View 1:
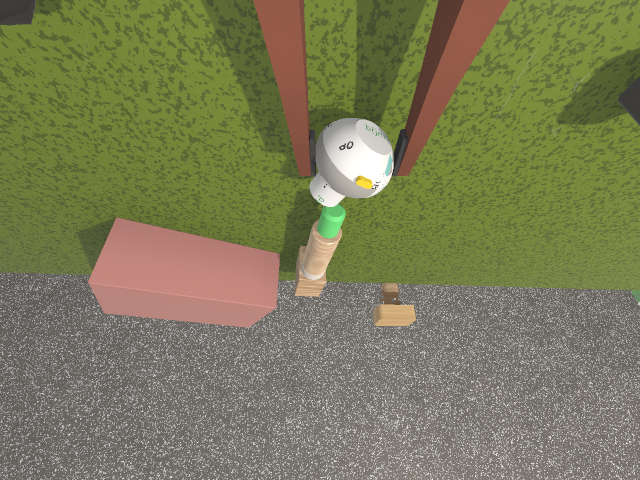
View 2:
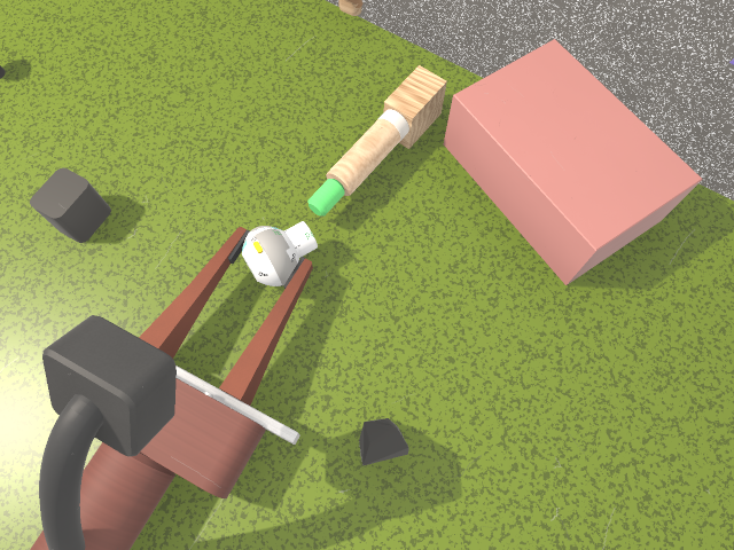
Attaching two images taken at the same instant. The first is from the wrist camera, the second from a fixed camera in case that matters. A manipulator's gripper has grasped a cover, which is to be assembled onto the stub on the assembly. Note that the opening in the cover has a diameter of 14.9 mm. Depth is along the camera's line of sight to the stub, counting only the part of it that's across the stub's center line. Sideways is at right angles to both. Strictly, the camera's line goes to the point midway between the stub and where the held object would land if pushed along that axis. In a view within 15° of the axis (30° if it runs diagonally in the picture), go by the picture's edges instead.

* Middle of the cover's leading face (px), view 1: (324, 192)
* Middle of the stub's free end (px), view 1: (334, 210)
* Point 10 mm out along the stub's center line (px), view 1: (338, 199)
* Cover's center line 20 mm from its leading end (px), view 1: (345, 168)
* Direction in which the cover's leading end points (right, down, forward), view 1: [-0.49, 0.44, 0.75]
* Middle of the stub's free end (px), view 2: (314, 209)
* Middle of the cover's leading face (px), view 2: (310, 234)
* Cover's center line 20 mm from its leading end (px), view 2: (281, 250)
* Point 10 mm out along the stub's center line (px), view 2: (304, 221)
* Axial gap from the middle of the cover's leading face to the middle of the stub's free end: 14.9 mm
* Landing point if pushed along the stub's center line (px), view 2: (325, 217)
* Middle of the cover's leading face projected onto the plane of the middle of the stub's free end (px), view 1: (319, 208)
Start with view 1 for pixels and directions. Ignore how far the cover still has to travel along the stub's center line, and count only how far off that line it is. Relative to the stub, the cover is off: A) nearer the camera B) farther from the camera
A
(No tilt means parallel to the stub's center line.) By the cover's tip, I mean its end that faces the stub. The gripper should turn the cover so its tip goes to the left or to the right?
So the tip goes to the right.
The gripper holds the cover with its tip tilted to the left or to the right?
The tip is tilted to the left.
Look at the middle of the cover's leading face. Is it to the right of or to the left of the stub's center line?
Left
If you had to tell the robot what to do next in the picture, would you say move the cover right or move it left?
I'd say move it right.
